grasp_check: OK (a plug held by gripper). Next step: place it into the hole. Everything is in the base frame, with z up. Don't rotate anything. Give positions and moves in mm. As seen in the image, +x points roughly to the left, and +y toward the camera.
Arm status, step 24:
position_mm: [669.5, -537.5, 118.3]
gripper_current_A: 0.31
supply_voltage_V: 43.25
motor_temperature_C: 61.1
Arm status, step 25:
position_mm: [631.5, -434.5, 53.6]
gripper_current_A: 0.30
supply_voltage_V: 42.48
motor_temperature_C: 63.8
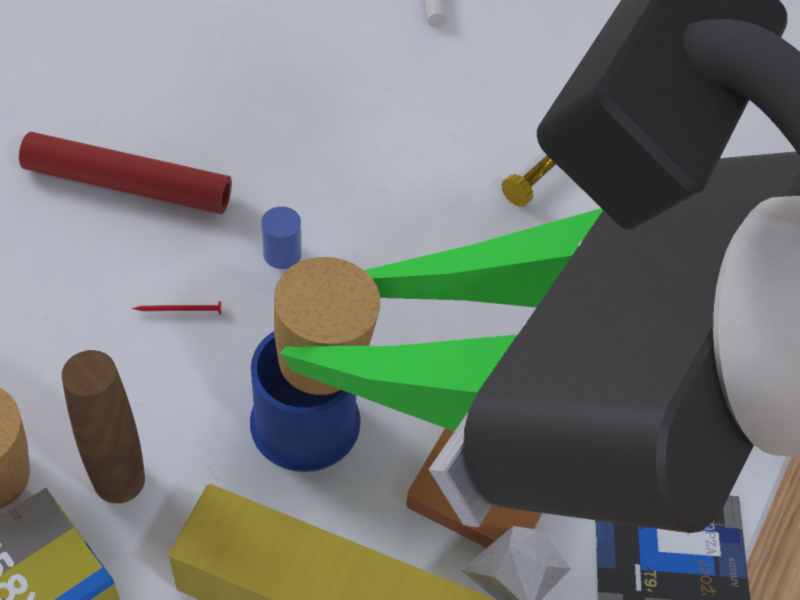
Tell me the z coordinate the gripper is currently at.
53.6

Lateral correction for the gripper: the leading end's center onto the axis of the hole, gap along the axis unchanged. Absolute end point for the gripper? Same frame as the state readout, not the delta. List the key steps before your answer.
Now at [631.5, -434.5, 53.6]
Move by [5.1, -0.2, 0.0]
x: 631.5 + 5.1 = 636.6
y: -434.5 - 0.2 = -434.7
z: 53.6 + 0.0 = 53.6
Answer: [636.6, -434.7, 53.6]
